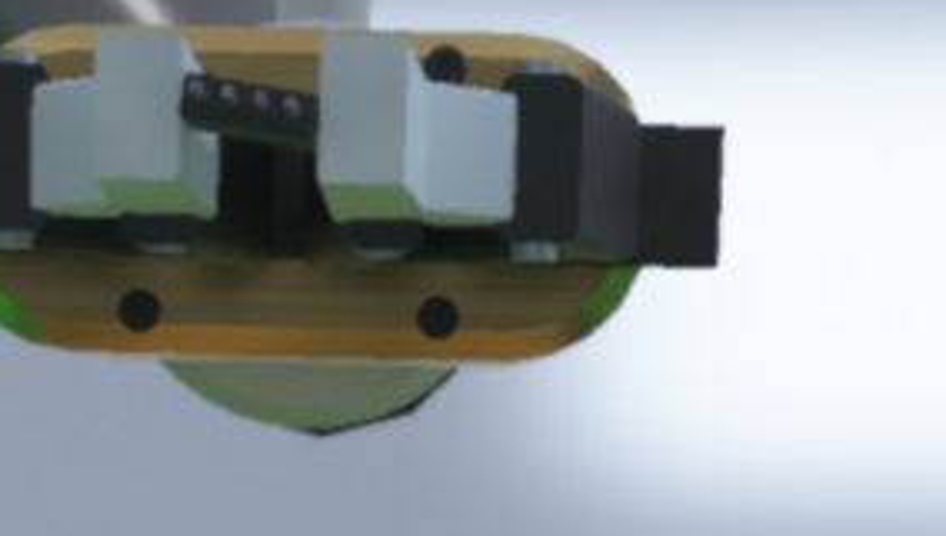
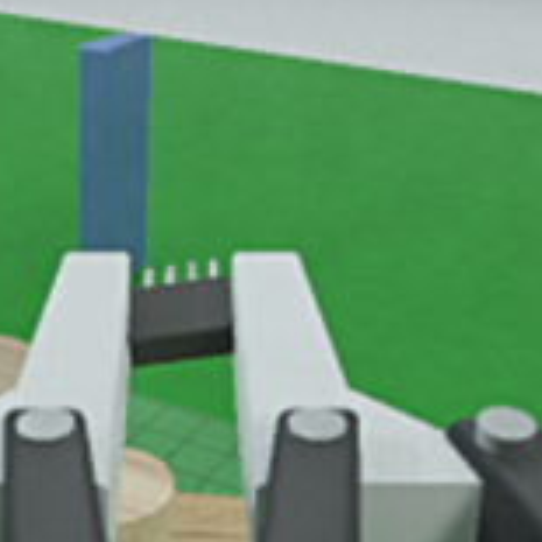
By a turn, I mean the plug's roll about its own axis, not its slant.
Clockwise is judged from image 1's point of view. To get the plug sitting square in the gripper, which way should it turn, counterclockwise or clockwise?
Counterclockwise

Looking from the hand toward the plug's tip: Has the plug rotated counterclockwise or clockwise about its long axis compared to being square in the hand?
Counterclockwise

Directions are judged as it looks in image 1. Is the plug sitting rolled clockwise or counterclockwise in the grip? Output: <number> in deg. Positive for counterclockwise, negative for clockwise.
-9

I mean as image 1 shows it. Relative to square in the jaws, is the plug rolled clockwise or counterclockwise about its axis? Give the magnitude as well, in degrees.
9 deg clockwise
